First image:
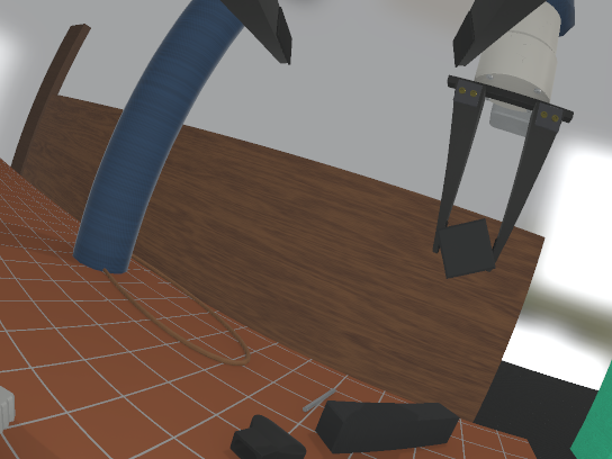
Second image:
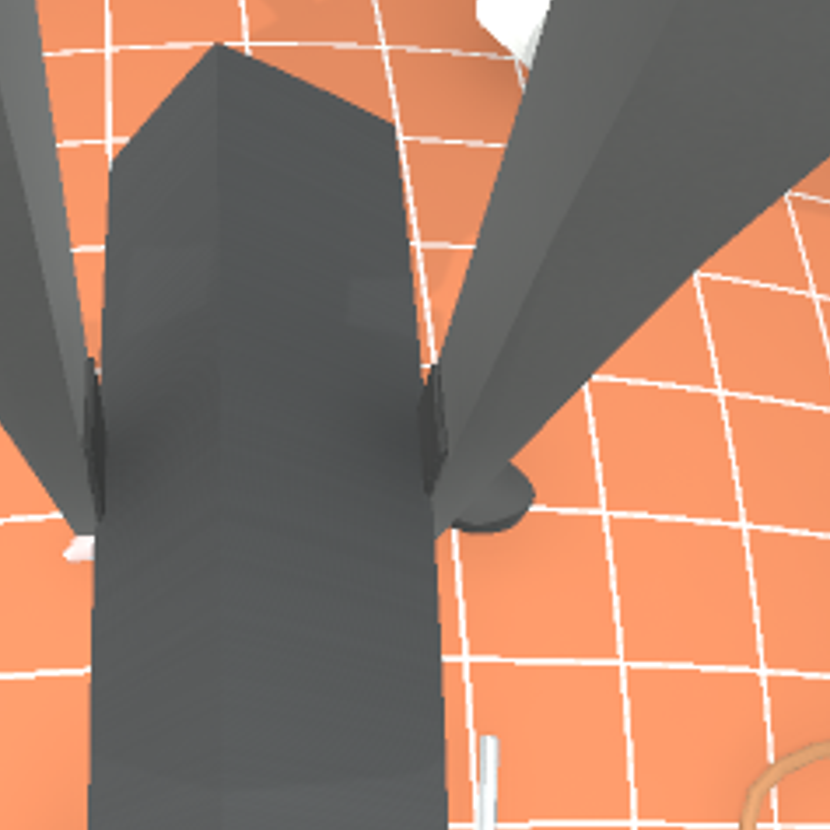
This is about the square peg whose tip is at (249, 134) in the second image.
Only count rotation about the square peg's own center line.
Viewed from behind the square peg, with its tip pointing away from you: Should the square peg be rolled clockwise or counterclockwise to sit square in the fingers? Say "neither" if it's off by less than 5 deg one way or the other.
Counterclockwise
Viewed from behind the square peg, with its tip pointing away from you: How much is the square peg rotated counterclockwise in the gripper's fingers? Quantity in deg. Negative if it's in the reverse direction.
-31
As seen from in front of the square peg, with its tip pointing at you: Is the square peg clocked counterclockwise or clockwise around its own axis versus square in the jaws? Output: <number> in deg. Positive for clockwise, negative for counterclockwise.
-31
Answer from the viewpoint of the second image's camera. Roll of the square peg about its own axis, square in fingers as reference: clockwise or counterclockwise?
Clockwise
